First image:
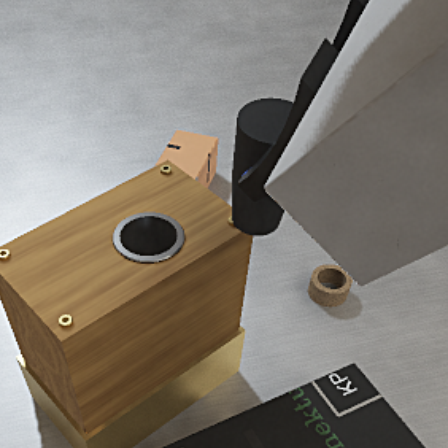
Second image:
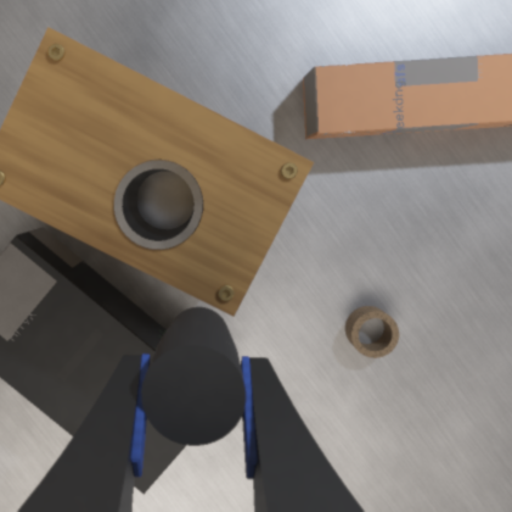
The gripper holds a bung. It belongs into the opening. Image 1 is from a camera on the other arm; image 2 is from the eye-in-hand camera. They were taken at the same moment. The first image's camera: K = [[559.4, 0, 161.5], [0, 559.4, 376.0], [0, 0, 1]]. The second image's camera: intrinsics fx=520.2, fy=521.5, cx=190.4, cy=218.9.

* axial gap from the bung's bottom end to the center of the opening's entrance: 10 mm
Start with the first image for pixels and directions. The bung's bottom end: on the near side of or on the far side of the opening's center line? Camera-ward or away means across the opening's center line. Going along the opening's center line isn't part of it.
near side
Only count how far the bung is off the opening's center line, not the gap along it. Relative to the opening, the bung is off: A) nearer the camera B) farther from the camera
A
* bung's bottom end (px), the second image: [199, 335]
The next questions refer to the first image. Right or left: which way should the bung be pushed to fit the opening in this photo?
It should be pushed to the left.
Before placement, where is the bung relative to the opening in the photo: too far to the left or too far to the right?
It's too far to the right.
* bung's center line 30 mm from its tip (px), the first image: [270, 142]
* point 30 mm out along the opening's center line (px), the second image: [148, 210]
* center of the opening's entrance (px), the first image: [148, 235]
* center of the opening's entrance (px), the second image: [158, 205]
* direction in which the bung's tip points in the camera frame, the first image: [0.00, 0.52, 0.85]
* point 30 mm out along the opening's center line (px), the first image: [144, 163]
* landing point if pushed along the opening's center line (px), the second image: [199, 325]
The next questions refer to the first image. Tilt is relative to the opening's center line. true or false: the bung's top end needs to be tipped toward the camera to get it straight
false
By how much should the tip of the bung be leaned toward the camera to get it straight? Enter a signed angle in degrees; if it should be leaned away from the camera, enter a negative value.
3°
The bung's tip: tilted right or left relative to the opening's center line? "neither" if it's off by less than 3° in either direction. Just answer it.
neither
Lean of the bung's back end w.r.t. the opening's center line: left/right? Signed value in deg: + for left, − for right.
-1
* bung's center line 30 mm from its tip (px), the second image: [194, 381]
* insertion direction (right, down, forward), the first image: [0.02, 0.56, 0.83]
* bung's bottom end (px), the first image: [255, 218]
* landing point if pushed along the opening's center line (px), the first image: [252, 241]
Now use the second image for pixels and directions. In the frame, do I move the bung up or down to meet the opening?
up
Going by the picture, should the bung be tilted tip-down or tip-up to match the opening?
tip-down
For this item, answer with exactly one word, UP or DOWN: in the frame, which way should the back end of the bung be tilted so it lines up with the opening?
UP
